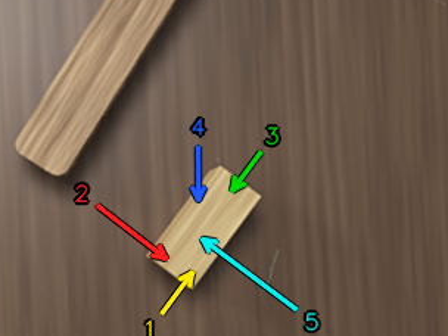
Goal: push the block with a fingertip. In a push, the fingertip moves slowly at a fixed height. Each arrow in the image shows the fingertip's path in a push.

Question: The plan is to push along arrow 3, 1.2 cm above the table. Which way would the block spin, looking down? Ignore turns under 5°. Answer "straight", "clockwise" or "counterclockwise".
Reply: straight
